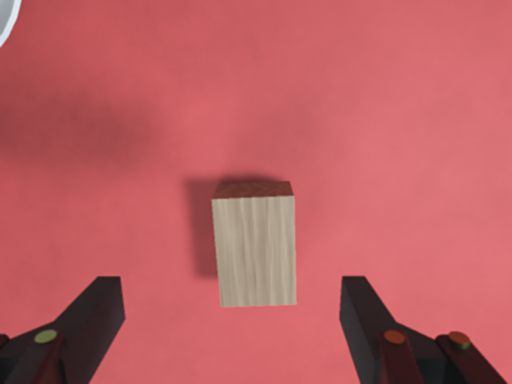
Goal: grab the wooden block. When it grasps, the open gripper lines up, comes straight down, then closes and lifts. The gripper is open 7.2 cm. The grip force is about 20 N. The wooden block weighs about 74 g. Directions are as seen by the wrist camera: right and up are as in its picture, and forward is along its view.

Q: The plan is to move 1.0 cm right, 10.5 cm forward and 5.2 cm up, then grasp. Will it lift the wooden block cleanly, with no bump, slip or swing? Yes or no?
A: No

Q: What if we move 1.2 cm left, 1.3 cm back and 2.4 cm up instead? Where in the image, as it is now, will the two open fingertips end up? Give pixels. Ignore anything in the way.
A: (66, 231) and (307, 231)

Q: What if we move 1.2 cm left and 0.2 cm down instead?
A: (87, 305) and (303, 305)

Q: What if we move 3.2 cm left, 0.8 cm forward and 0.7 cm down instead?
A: (40, 311) and (243, 311)
